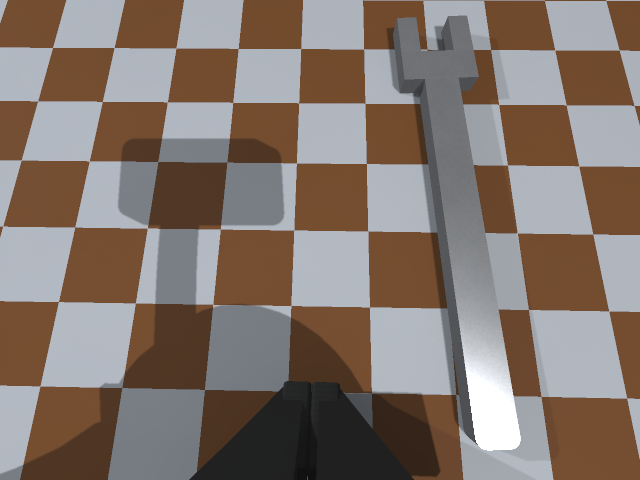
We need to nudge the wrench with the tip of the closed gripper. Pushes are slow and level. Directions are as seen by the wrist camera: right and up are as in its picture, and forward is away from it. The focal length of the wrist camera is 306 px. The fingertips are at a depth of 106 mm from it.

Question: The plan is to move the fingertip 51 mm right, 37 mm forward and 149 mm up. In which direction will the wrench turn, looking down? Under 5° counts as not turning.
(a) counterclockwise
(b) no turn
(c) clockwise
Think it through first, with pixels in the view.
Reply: The push goes from [311, 392] to [423, 33].
In the view, it goes mostly up.
The center of mass is at [452, 180].
The push's line passes left of the center of mass.
Pushing up, left of the center of mass, turns it clockwise.
Answer: c

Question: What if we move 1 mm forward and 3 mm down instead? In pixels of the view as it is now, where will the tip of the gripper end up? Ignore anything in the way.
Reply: [311, 399]

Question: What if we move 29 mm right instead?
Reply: [396, 392]
